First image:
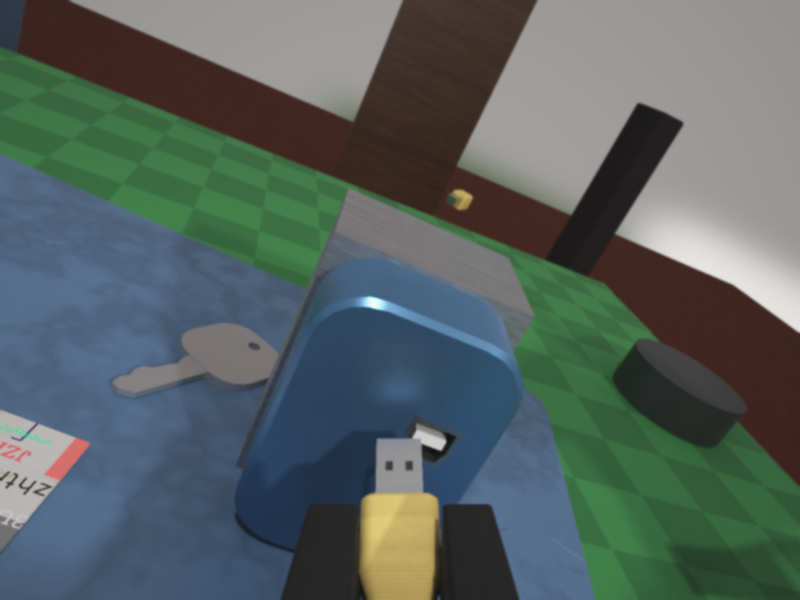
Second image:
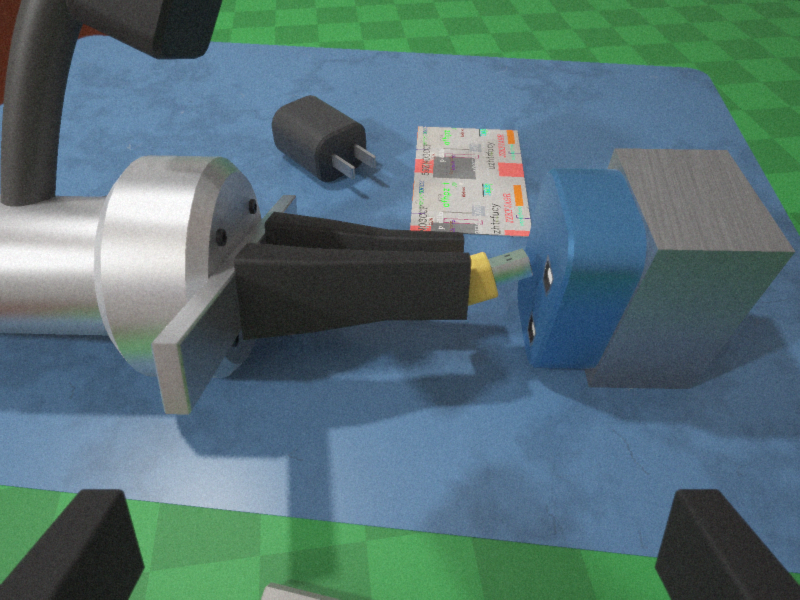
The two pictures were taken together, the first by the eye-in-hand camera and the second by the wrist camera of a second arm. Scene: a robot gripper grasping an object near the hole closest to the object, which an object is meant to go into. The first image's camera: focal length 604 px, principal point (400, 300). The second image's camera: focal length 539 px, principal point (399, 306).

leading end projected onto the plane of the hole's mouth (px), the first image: (399, 432)
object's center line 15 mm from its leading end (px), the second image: (482, 276)
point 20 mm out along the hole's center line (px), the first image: (434, 520)
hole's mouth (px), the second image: (547, 277)
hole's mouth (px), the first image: (429, 443)
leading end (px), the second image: (528, 262)
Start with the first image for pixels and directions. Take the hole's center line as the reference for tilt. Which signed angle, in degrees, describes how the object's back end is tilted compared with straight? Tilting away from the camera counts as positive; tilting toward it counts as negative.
+19°
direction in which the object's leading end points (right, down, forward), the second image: [0.95, -0.29, -0.14]
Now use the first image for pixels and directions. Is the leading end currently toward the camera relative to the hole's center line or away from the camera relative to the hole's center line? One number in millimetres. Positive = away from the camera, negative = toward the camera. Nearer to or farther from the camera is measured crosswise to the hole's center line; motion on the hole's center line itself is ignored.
-3.0
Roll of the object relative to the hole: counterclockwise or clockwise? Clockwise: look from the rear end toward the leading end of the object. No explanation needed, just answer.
counterclockwise
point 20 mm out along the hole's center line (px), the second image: (482, 276)
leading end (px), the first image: (398, 448)
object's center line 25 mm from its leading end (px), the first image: (400, 588)
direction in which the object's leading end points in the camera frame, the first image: [-0.01, -0.70, 0.72]
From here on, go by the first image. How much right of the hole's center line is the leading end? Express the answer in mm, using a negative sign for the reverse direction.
-5.7
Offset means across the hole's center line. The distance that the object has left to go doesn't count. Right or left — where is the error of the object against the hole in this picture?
Left
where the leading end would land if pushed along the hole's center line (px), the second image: (544, 262)
